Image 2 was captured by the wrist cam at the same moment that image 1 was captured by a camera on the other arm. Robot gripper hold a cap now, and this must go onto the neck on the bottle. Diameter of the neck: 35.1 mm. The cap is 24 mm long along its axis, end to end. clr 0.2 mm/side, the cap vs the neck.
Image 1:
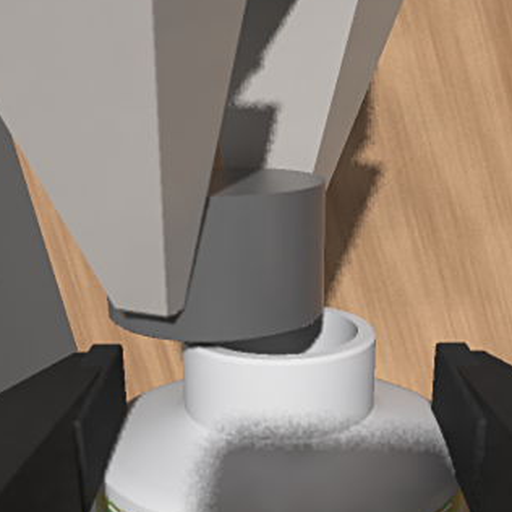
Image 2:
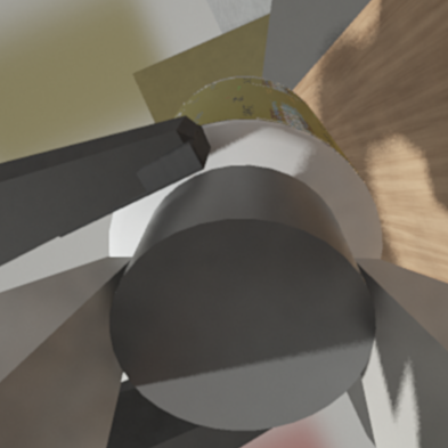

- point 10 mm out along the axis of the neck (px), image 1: (278, 274)
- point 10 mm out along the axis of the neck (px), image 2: (245, 336)
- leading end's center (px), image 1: (216, 308)
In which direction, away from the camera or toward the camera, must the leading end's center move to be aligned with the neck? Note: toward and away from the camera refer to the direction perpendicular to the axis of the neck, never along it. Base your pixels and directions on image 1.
toward
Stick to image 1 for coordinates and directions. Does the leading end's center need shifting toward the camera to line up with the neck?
yes
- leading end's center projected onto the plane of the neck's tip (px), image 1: (217, 320)
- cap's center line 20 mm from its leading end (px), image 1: (213, 200)
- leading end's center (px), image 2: (243, 262)
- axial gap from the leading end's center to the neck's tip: 2.3 mm
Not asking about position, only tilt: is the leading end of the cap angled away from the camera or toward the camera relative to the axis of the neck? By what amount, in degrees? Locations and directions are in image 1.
0 degrees
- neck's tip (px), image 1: (278, 328)
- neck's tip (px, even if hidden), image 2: (245, 307)
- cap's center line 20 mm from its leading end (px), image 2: (242, 324)
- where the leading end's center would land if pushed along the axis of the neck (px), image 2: (243, 256)
